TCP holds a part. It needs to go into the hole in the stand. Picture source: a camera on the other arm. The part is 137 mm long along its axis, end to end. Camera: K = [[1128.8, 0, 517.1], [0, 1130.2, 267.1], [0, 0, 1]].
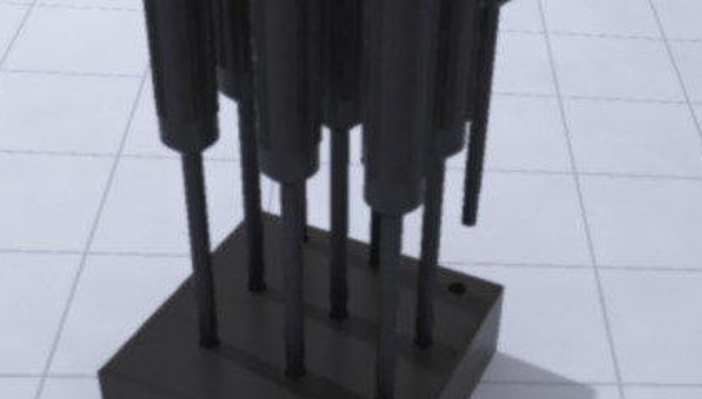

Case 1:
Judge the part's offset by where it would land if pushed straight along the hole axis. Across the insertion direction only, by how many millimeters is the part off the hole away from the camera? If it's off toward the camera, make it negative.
+3 mm
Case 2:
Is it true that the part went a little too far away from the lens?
Yes
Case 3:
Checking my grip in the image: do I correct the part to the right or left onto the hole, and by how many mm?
Left, 1 mm
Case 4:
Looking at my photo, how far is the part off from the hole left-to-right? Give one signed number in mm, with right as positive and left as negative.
+1 mm
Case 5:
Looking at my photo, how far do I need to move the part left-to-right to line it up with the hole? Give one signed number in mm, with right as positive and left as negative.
-1 mm
